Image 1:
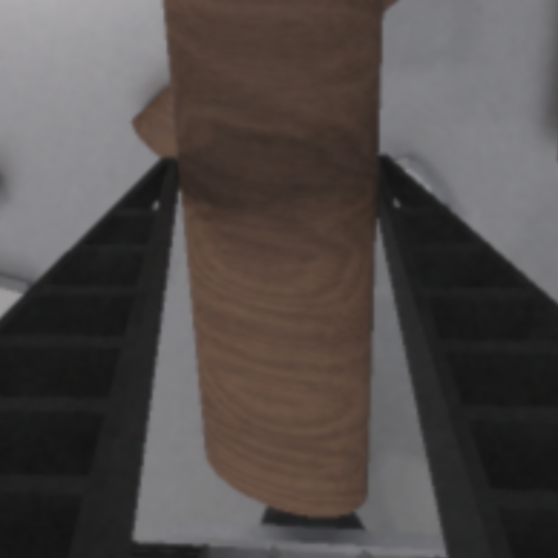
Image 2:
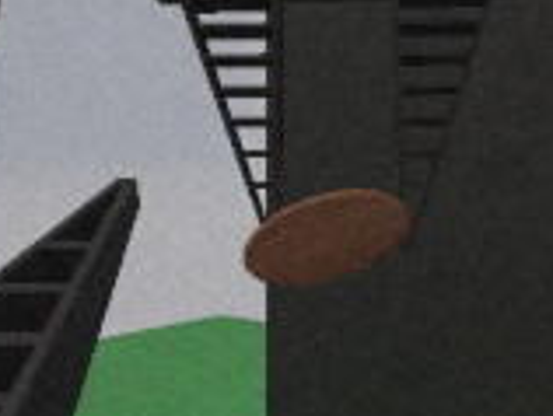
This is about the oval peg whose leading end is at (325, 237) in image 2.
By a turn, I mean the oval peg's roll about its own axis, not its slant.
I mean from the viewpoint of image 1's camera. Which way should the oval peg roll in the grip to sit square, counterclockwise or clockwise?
counterclockwise
